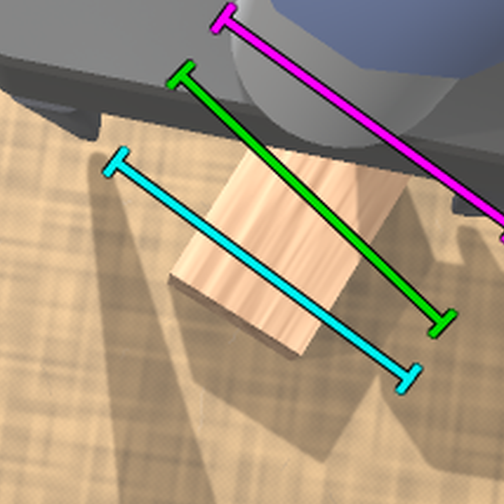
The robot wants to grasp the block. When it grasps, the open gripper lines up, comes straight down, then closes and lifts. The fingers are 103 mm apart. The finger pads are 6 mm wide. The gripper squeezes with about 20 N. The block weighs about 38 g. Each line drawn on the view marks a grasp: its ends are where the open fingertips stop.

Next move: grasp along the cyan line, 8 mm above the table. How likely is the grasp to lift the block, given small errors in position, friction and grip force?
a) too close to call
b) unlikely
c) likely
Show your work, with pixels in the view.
Open fingertips: (115, 161) and (408, 378)
Way in: clear.
The fingers overlap it by 16 mm from their tips.
Width at the pads: 42 mm
Once gripped, the pads press on it about 5° from head-on.
Weight: about 38 g
Center of mass: (291, 224), 15 mm horizontally from the middle of where it's gripped
The pads can hold that.
Answer: c
